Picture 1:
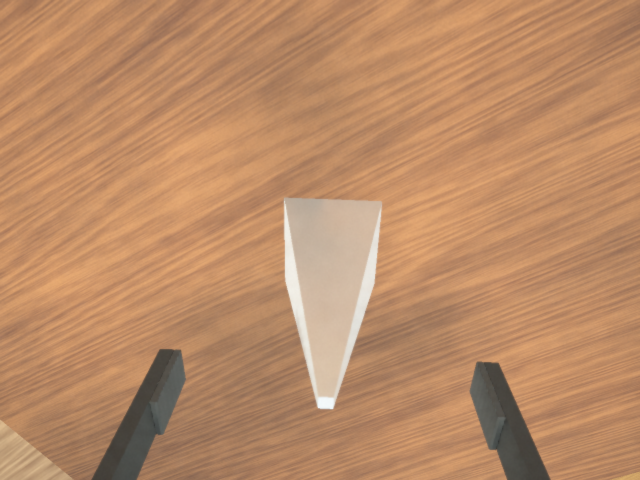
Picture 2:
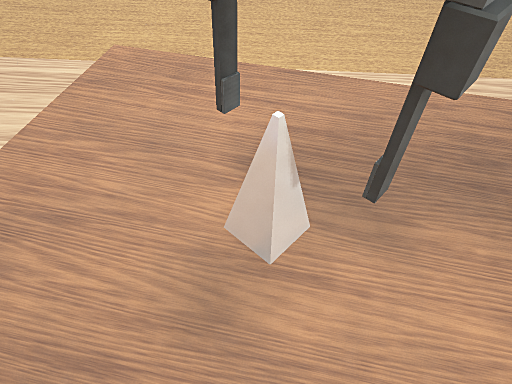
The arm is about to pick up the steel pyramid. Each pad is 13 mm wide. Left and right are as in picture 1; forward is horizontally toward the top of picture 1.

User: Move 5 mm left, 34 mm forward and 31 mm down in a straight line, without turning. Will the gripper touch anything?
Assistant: No.
